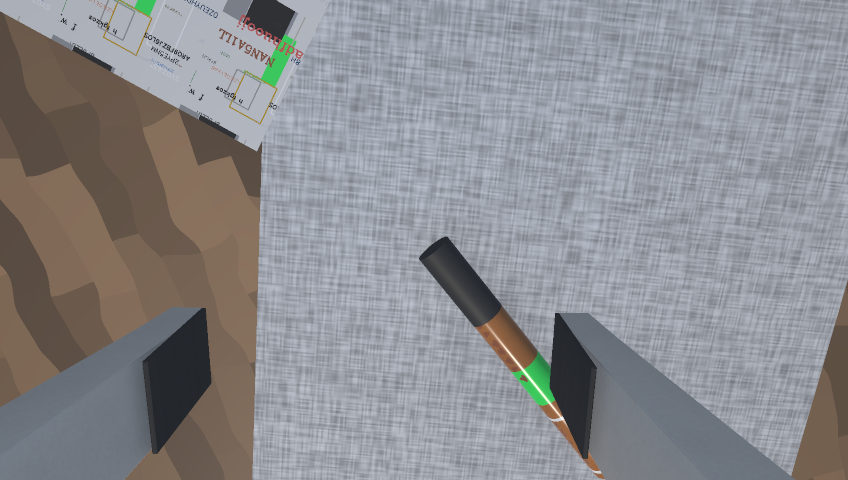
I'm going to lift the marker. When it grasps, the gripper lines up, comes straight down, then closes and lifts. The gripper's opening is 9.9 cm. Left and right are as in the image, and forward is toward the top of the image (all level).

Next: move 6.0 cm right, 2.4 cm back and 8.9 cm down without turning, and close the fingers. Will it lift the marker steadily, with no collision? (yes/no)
yes

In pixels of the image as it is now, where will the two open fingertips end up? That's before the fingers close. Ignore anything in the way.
(418, 312) and (633, 315)

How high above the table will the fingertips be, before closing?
0.7 cm
